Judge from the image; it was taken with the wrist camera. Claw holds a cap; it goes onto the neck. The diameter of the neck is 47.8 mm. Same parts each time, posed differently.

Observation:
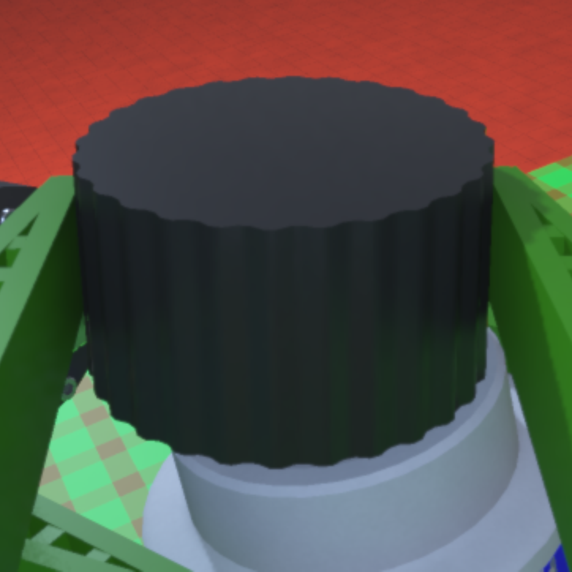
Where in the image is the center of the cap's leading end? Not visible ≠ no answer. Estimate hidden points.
(287, 350)
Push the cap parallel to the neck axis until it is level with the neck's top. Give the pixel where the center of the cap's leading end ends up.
(295, 383)

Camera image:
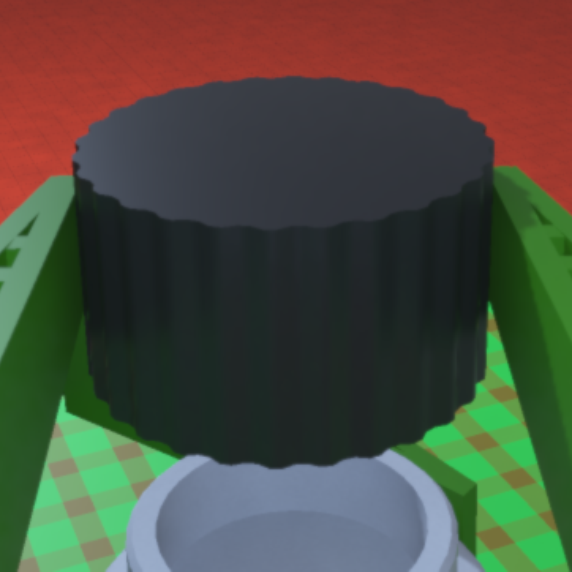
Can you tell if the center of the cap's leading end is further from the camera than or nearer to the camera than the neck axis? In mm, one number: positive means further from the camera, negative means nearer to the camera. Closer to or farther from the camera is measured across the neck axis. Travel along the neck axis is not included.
0.0
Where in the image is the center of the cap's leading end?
(287, 350)
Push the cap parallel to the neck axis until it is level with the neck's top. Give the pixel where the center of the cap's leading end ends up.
(291, 520)

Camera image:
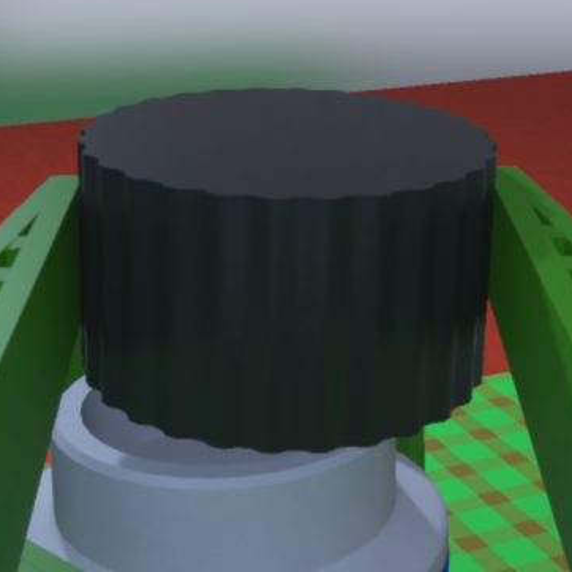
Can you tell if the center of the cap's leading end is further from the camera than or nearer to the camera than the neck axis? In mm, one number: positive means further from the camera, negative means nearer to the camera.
-2.7
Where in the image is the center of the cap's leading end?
(282, 353)
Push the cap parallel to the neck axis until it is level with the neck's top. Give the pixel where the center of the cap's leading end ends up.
(283, 406)

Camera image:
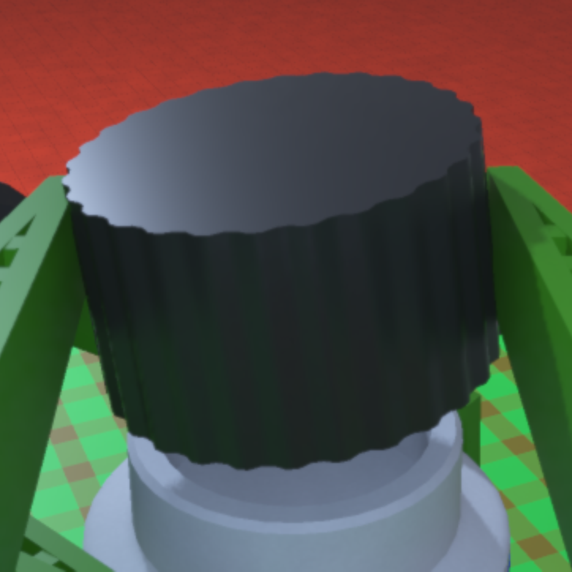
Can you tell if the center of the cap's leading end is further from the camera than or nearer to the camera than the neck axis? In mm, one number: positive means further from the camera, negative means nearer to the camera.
-3.3
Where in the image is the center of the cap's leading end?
(302, 349)
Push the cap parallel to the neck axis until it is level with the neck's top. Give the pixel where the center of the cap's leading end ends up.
(303, 433)

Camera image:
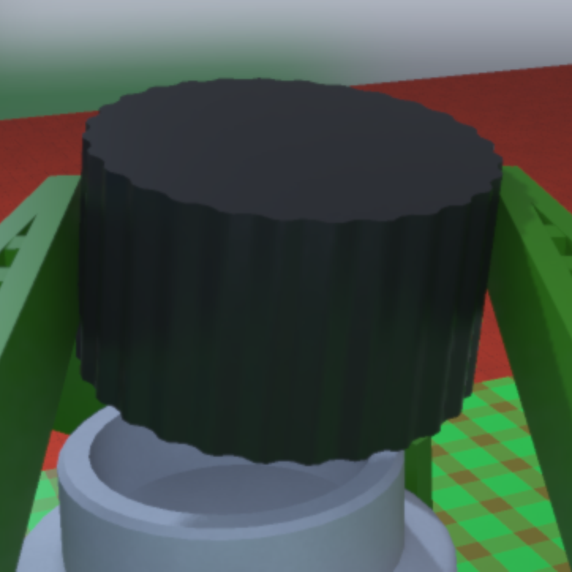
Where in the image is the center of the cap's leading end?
(275, 351)
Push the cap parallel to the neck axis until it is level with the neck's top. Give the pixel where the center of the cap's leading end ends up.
(277, 441)

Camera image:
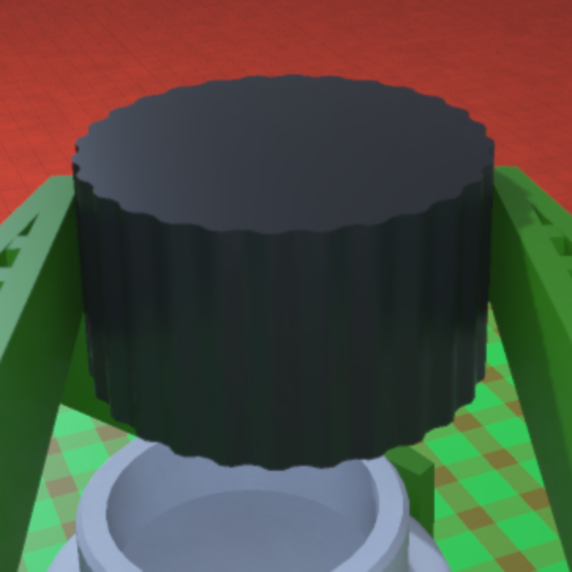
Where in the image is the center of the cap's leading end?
(287, 350)
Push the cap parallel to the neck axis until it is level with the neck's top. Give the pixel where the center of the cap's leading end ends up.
(290, 497)

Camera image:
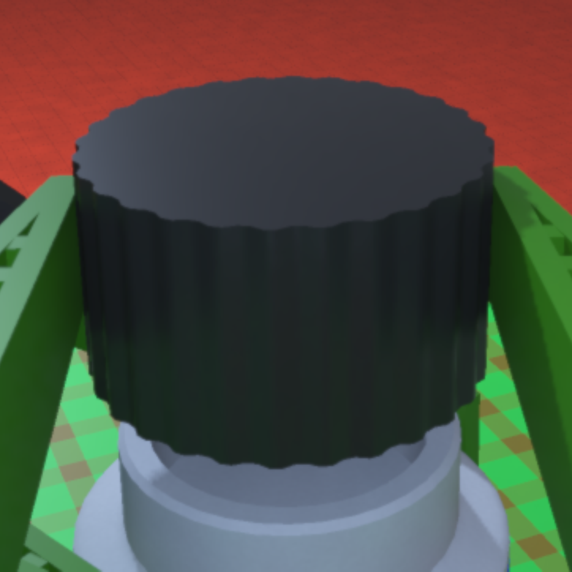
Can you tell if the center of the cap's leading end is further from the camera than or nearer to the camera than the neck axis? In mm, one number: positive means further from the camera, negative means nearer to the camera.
0.0
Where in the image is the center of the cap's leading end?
(287, 350)
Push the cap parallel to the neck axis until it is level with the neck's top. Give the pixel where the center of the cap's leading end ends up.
(289, 419)

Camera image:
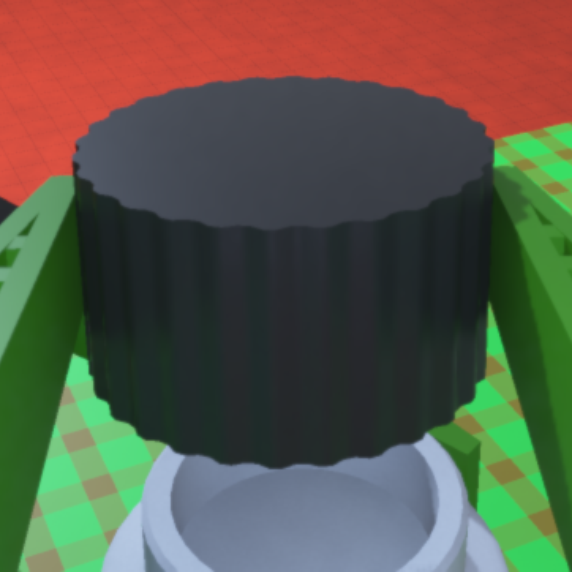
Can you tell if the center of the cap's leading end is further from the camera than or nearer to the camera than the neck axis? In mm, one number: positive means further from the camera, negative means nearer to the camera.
-0.4
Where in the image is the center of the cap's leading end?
(287, 350)
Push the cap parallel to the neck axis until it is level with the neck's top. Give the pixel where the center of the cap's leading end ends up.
(288, 493)
